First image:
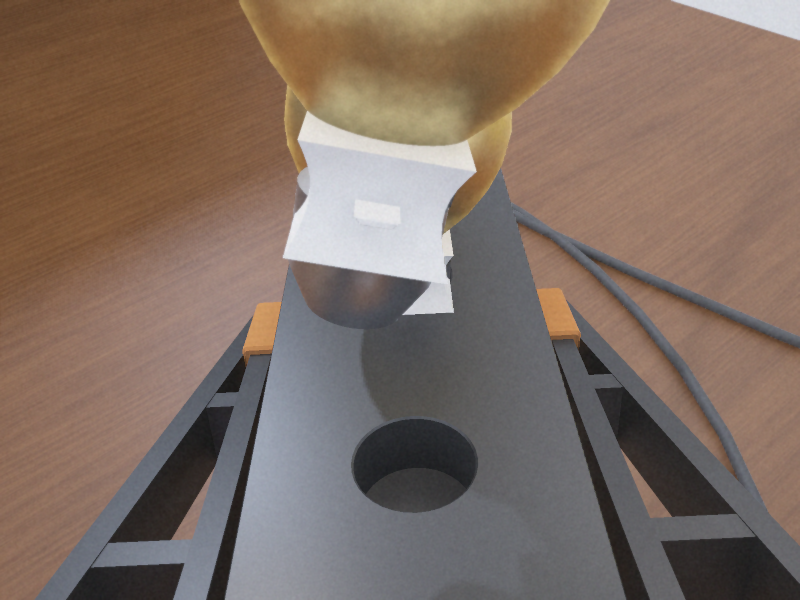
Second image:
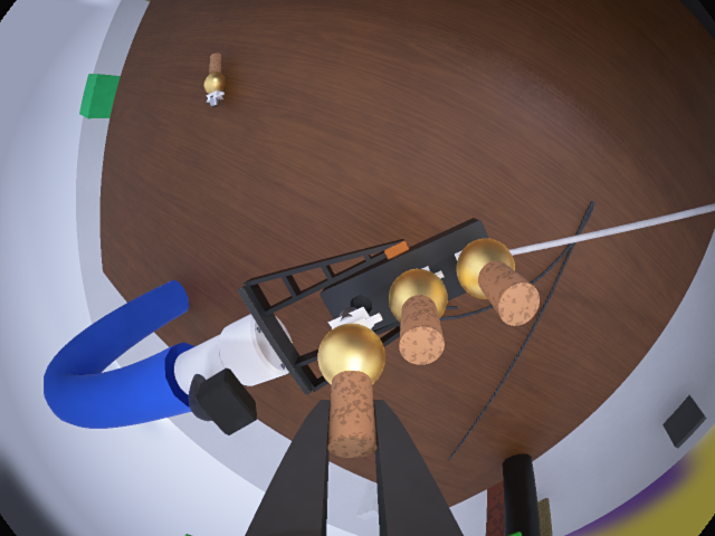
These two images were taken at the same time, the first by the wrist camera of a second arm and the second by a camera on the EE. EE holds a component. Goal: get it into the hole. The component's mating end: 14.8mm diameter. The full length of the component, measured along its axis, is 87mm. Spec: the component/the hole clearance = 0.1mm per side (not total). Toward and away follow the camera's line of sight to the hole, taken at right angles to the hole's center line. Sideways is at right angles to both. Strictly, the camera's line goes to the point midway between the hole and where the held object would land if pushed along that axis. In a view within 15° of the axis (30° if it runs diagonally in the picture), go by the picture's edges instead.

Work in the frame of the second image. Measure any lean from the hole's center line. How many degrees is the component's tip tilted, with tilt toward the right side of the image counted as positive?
-14°

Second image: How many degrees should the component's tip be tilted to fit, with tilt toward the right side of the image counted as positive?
14°

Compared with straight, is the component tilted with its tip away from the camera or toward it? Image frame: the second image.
It's tilted with its tip toward the camera.

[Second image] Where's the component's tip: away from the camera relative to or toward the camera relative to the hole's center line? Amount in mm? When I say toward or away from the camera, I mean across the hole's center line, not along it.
4 mm toward

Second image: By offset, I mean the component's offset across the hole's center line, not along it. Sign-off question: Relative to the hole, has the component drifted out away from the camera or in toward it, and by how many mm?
In toward the camera, 4 mm

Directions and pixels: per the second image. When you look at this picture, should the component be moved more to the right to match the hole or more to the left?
right

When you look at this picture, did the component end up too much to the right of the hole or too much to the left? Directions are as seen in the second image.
left

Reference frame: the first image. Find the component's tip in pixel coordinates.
[353, 301]

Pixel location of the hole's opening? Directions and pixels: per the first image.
[414, 461]

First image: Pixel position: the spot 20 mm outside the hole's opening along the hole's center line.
[407, 332]

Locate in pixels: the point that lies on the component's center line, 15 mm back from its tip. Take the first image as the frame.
[378, 167]

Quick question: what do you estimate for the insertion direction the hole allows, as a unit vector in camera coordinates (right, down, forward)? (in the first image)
[0.05, 0.81, 0.58]

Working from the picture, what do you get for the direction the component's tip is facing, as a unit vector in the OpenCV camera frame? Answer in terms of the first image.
[-0.19, 0.85, 0.49]

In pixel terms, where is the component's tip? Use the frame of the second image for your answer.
[351, 313]

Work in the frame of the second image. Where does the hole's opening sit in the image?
[360, 306]

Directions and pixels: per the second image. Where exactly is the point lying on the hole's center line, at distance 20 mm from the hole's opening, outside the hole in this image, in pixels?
[355, 318]

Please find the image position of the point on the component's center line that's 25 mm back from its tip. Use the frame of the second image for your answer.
[351, 341]

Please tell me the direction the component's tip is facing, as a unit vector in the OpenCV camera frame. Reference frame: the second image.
[-0.02, -0.43, 0.90]

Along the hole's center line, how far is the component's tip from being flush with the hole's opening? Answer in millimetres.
24 mm

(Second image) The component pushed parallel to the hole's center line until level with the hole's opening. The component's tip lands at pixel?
[358, 298]

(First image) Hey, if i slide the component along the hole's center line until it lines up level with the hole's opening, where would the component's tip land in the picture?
[370, 458]

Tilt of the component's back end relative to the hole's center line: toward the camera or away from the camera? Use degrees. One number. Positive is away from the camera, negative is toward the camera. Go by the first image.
+5

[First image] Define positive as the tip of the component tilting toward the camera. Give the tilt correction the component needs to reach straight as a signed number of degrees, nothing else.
-5
